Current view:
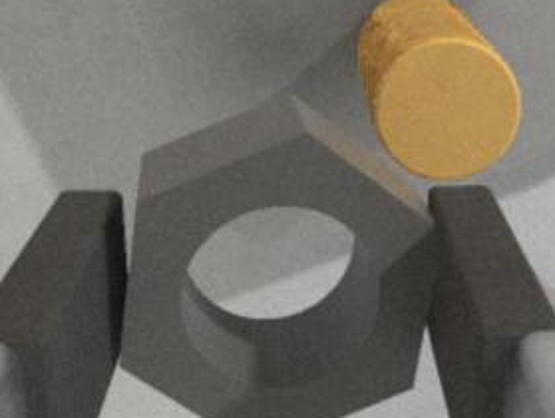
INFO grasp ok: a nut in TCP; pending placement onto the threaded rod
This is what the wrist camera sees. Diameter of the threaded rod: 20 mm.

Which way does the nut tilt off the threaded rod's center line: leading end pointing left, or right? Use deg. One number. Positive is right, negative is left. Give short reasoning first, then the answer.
Leading end at (268, 240)
10 mm back along its center line: (275, 273)
If it were straight, that would be at (265, 273)
The difference has a component of 10.0 px right
At about 8.94 px/mm, that's 10.0 / 8.94 = 1.1 mm
Its back end leans asin(1.1 / 10) = 6° that way, so its leading end points left
Final answer: -6
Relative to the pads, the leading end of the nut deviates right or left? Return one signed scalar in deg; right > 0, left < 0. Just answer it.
-6
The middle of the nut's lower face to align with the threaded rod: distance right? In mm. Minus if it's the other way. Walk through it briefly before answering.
Leading end at (268, 240), threaded rod at (447, 111)
Gap along the axis ≈ 13.9 mm
Pushed straight on, it lands at (271, 200)
Its miss has a component of 188.3 px left
Scale that way ≈ 7.6 px/mm
Offset = 188.3 / 7.6 = 24.8 mm
Final answer: 24.8
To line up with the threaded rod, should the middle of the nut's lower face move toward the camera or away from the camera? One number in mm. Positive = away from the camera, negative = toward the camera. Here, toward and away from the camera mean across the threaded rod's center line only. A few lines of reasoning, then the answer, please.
Leading end at (268, 240), threaded rod at (447, 111)
Gap along the axis ≈ 13.9 mm
Pushed straight on, it lands at (271, 200)
Its miss has a component of 58.0 px away from the camera
Scale that way ≈ 7.23 px/mm
Offset = 58.0 / 7.23 = 8.0 mm
Final answer: -8.0
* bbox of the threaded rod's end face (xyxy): [378, 43, 517, 177]
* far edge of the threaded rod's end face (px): (456, 176)
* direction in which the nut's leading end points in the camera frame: [-0.12, -0.31, 0.94]
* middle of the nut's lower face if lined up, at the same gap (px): (463, 142)
